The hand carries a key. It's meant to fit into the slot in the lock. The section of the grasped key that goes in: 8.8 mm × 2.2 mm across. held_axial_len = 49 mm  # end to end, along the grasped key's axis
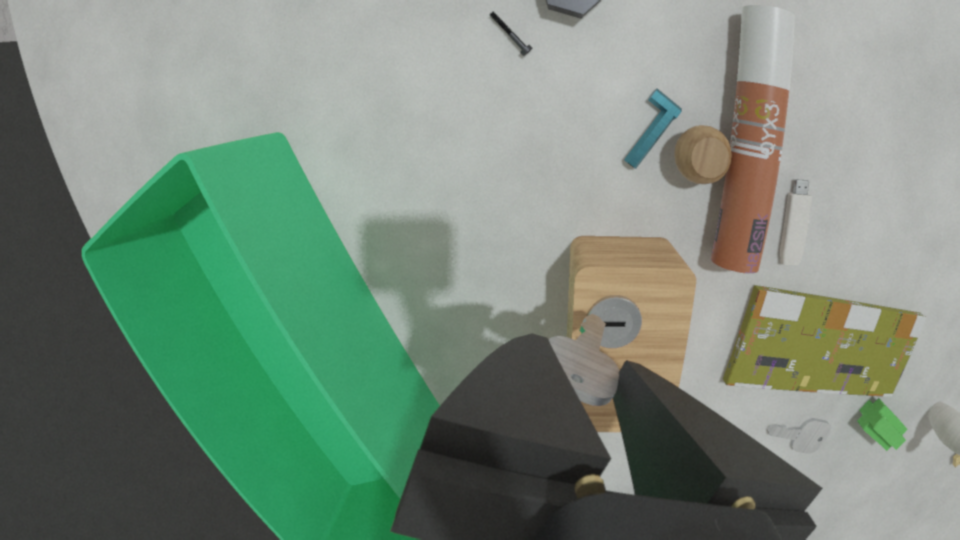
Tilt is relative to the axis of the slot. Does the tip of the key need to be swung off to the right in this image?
No.

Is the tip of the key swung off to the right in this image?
Yes.

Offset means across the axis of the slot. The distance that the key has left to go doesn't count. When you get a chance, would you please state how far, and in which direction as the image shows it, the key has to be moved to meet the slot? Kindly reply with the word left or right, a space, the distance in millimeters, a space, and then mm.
right 7.0 mm

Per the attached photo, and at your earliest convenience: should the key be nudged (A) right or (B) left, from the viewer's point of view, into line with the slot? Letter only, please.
A

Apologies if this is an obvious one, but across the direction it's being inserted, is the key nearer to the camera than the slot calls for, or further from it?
nearer

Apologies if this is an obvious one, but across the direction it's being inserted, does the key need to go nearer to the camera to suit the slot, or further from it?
further

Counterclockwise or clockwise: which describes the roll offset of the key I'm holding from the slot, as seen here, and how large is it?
Clockwise, 20°.

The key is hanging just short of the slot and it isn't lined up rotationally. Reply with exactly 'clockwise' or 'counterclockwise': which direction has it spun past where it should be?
clockwise
